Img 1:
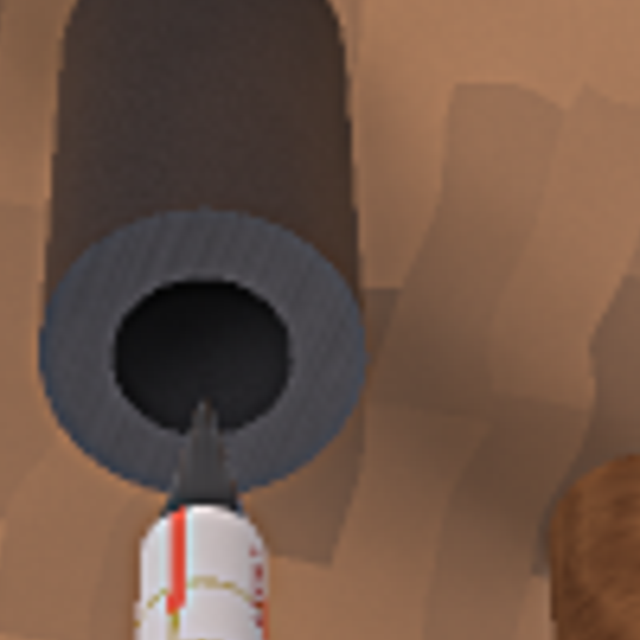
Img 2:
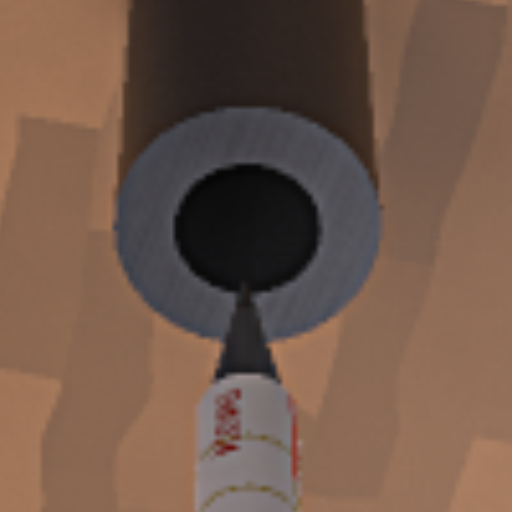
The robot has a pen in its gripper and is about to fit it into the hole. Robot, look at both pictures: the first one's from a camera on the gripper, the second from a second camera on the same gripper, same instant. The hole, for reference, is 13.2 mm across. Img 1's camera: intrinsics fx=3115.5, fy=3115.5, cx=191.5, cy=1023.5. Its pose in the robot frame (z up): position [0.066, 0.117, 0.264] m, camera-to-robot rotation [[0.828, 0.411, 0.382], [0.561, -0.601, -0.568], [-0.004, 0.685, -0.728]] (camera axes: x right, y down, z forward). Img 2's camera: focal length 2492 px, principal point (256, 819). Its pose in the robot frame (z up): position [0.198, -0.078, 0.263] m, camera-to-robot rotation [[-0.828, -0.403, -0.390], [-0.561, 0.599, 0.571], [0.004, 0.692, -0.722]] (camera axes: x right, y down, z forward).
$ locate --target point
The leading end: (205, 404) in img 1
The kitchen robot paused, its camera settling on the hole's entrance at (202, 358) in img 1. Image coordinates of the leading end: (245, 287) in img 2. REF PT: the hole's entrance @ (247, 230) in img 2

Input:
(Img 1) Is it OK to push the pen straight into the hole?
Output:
Yes. It's lined up and straight, so push it straight in.
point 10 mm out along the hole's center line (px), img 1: (202, 433)
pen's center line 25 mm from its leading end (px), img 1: (202, 610)
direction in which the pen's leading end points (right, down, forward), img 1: [0.01, -0.68, 0.73]
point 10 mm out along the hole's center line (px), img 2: (247, 290)
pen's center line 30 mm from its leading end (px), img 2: (247, 495)
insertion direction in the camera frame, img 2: [0.00, -0.69, 0.72]
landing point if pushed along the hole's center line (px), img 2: (245, 240)
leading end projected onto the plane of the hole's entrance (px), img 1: (205, 345)
